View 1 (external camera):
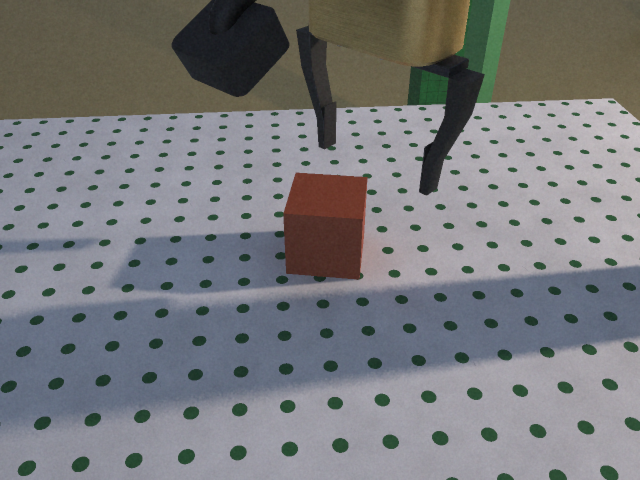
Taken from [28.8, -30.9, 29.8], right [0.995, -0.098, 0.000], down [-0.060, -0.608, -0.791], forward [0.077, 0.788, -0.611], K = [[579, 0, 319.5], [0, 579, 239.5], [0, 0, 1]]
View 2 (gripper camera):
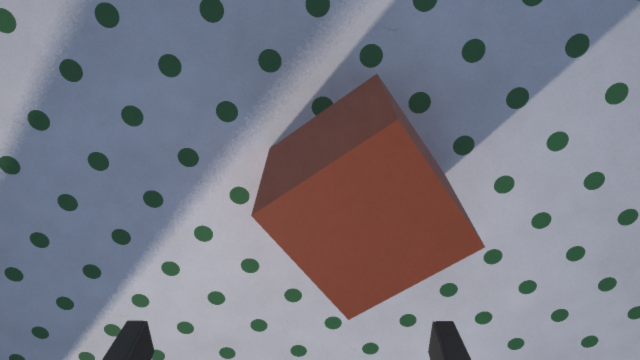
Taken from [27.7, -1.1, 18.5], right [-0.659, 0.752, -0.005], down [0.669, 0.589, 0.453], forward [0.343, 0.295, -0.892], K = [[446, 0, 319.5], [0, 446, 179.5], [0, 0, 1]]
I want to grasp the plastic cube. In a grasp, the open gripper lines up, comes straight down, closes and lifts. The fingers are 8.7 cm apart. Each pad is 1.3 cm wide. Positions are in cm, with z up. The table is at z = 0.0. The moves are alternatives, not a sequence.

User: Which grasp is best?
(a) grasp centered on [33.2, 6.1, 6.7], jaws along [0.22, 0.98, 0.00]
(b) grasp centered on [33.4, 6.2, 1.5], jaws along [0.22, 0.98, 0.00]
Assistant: (b)

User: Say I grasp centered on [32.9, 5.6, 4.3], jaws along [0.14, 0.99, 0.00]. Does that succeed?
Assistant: Yes.

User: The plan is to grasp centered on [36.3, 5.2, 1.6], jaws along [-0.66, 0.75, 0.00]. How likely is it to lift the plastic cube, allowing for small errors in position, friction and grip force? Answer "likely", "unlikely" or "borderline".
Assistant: unlikely

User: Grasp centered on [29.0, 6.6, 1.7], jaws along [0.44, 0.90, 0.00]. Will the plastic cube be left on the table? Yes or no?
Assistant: Yes

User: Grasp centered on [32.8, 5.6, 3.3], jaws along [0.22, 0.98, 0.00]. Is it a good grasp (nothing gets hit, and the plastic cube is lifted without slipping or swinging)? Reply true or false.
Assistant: true

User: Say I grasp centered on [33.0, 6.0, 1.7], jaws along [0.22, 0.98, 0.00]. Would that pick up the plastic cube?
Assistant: Yes

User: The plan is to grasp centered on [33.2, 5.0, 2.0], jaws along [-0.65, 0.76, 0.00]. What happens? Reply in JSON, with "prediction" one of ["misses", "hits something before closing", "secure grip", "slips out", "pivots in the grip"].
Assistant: {"prediction": "hits something before closing"}

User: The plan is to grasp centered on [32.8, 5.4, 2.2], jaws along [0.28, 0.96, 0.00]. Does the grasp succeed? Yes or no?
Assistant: Yes

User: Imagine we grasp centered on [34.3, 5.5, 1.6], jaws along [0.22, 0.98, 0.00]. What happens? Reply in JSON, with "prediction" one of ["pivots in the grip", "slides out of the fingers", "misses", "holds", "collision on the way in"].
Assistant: {"prediction": "holds"}
